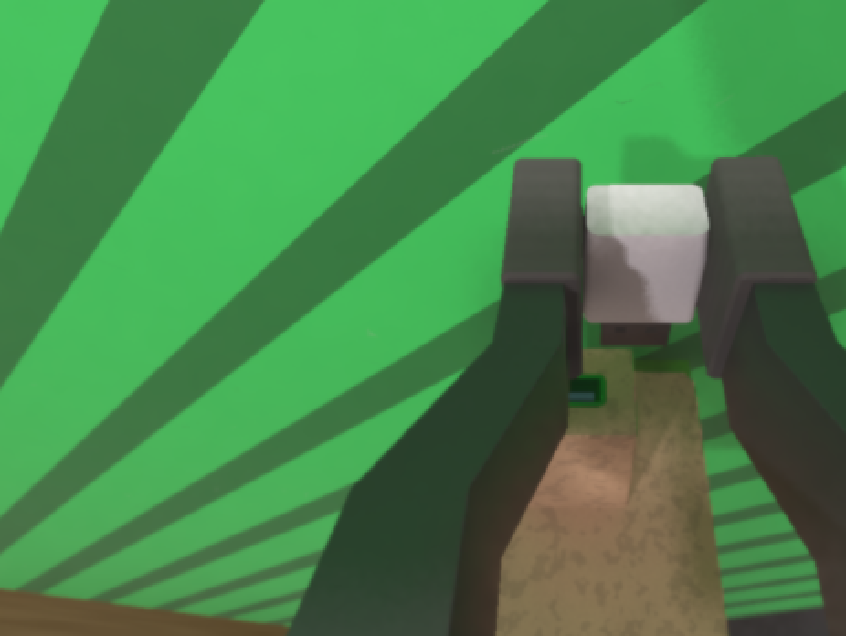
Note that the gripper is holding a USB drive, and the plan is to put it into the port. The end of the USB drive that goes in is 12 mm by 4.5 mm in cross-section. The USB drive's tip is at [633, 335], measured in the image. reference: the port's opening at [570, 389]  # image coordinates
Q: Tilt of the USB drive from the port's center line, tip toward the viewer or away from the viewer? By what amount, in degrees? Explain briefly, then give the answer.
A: If it were straight, the USB drive would be seen about 31° from end-on
It's seen about 30° from end-on
Its back end leans 31 - 30 = 1° toward the viewer, so its tip points away from the viewer
Final answer: 1° away
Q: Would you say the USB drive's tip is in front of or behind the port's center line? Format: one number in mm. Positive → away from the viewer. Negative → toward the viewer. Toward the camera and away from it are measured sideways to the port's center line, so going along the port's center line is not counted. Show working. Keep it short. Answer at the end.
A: Tip at [633, 335], port at [570, 389]
Gap along the axis ≈ 17.9 mm
Pushed straight in, it lands at [628, 381]
Its miss has a component of 10.3 px away from the viewer
Scale that way ≈ 4.65 px/mm
Offset = 10.3 / 4.65 = 2.2 mm
Final answer: 2.2
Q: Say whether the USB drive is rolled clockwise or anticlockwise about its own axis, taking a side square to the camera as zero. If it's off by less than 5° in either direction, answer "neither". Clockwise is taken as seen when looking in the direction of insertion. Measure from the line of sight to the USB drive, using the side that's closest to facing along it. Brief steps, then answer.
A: Across its tip, its midline runs from [600, 335] to [666, 335]
Square to the camera, that would run from [600, 331] to [666, 339]
So it's rolled about 8° anticlockwise
Final answer: Anticlockwise
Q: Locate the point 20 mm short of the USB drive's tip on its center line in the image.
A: [640, 269]
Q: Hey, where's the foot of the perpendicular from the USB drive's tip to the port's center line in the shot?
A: [567, 344]
